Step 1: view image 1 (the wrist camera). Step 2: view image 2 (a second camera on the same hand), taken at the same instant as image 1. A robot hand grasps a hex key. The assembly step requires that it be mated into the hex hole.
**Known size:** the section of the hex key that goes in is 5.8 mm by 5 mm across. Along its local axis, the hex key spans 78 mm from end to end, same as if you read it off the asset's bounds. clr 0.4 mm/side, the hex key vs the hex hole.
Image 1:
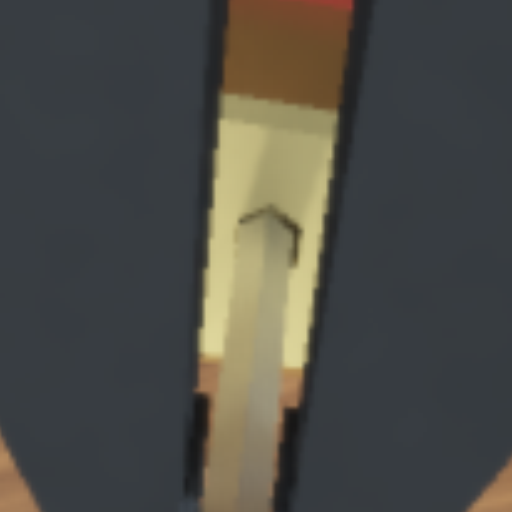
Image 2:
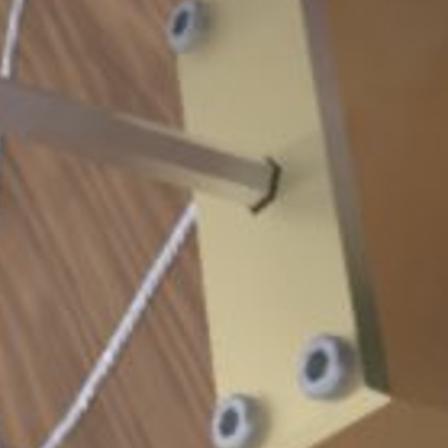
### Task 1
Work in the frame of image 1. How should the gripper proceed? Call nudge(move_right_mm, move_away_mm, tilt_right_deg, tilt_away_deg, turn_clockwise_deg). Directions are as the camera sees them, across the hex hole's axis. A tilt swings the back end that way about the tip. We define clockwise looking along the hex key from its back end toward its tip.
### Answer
nudge(0.3, 0.0, 0, 0, 0)
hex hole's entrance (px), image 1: [268, 242]
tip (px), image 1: [265, 242]
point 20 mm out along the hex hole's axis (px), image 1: [258, 341]
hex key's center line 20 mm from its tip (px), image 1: [254, 342]
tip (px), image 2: [259, 182]
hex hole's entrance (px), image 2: [261, 185]
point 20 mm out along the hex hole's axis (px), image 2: [107, 139]
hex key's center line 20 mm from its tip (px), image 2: [106, 136]
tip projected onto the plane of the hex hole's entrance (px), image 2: [261, 182]
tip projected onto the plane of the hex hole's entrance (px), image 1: [265, 241]
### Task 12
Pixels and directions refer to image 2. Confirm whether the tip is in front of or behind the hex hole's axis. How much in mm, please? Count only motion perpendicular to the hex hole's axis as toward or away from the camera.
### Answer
0.2 mm behind
